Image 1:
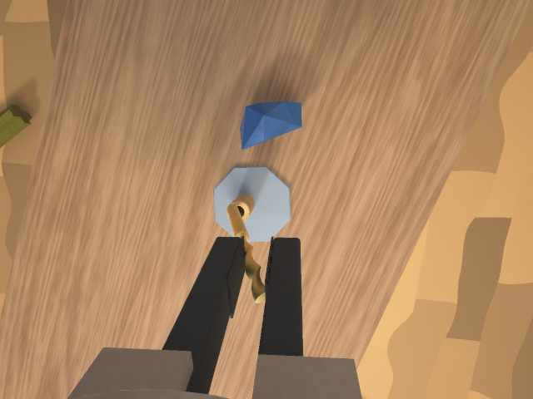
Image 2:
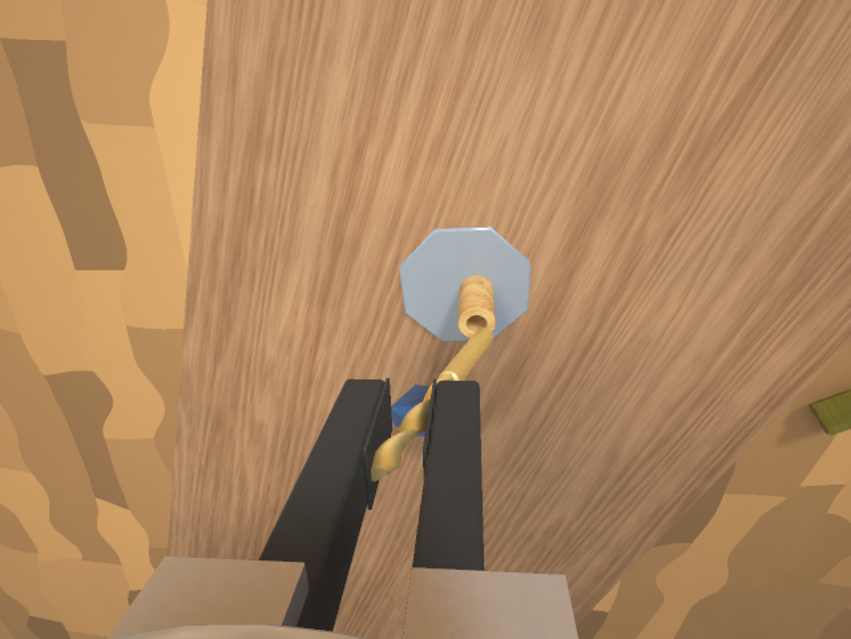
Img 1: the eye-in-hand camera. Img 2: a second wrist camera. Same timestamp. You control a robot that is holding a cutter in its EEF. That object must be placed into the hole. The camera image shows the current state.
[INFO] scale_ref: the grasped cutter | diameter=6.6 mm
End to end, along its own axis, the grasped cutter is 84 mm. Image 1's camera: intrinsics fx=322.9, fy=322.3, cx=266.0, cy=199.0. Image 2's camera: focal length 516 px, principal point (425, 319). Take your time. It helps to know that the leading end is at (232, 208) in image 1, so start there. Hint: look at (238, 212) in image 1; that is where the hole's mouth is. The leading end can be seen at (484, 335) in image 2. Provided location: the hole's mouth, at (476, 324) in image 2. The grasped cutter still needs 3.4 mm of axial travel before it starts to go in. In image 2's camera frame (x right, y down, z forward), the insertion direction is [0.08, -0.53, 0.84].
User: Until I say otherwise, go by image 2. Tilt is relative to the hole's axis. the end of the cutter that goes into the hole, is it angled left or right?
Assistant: right

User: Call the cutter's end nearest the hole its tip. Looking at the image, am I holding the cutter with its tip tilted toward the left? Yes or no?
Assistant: No

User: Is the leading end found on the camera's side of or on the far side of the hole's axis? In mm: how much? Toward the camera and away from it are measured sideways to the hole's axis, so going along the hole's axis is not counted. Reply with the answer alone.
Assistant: 2.6 mm to the far side

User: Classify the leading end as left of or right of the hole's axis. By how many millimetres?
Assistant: 2.8 mm right

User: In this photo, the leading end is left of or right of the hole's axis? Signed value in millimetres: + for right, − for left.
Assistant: +2.8

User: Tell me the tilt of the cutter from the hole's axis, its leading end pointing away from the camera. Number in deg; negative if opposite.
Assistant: +12

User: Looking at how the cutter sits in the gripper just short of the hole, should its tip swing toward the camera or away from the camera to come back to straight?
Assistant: Its tip should swing 12° toward the camera.
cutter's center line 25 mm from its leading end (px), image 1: (238, 226)
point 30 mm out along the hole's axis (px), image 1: (227, 224)
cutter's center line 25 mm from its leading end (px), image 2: (462, 364)
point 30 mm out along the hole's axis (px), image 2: (477, 376)
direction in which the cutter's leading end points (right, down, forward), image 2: [0.39, -0.34, 0.86]
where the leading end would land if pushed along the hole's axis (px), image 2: (484, 330)
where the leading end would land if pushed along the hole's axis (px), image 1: (233, 207)

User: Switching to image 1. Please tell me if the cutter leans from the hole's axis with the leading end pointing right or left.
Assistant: left

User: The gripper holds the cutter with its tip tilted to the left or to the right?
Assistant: The tip is tilted to the left.
